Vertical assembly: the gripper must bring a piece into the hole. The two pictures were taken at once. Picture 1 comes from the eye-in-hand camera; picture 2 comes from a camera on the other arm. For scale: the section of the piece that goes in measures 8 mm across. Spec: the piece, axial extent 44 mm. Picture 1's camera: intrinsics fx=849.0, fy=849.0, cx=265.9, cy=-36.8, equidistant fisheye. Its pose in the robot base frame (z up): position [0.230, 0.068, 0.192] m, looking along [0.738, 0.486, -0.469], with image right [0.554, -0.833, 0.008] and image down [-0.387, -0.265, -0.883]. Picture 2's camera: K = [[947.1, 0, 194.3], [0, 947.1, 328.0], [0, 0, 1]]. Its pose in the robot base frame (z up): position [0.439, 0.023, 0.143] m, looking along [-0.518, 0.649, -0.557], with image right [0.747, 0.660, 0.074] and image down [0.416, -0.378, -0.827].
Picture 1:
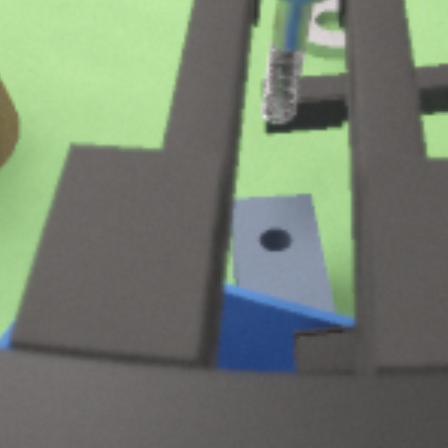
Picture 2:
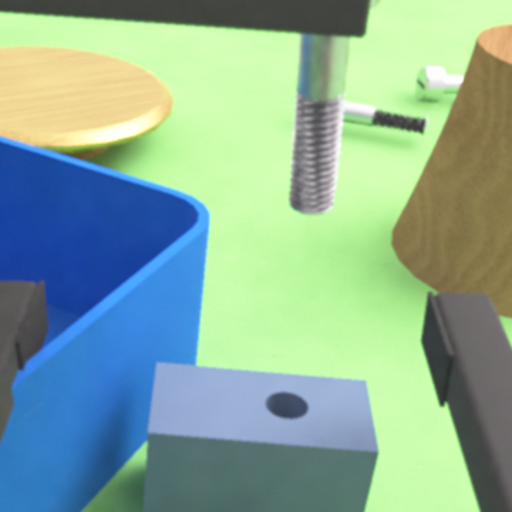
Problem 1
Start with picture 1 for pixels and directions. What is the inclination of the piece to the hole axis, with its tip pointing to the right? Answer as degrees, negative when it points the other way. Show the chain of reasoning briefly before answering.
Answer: Tip at [277, 113]
30 mm back along its center line: [294, 6]
If it were straight, that would be at [279, 0]
The difference has a component of 15.0 px to the right
At about 4.78 px/mm, that's 15.0 / 4.78 = 3.1 mm
Its top leans asin(3.1 / 30) = 6° that way, so its tip points to the left
Final answer: -6
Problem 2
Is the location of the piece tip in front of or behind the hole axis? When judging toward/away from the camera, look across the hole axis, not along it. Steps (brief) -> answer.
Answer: Picture 1: tip at [277, 113], hole at [275, 239]
Picture 2: tip at [311, 204], hole at [286, 405]
Let g be the gap along the axis, d the offset away from picture 1's camera, and s the offset to the right in picture 1
s ≈ -0.2 mm
In picture 1 it looks 29.0 mm out along the axis: 0.69 g + 0.73 d = 29.0
In picture 2 it looks -1.5 mm across the axis (right is positive): 1.0 d + 0.02 s = -1.5
Solving: g = 43.6 mm, d = -1.5 mm
Final answer: in front
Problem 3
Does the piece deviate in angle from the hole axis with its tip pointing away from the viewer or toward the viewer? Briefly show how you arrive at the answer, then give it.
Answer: If it were straight, the piece would be seen about 52° from end-on
It's seen about 49° from end-on
Its top leans 52 - 49 = 3° toward the viewer, so its tip points away from the viewer
Final answer: away
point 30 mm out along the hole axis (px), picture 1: [277, 154]
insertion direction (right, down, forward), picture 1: [-0.01, 0.88, 0.47]
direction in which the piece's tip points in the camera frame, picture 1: [-0.11, 0.84, 0.52]
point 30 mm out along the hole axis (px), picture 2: [308, 274]
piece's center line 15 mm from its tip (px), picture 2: [317, 124]
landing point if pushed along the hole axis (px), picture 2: [279, 403]
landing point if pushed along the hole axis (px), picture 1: [274, 244]
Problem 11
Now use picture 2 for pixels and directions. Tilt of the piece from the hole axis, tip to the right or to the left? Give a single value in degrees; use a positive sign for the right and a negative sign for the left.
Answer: 4
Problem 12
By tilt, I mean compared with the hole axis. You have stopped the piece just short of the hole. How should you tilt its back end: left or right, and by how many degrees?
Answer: Right, 4°
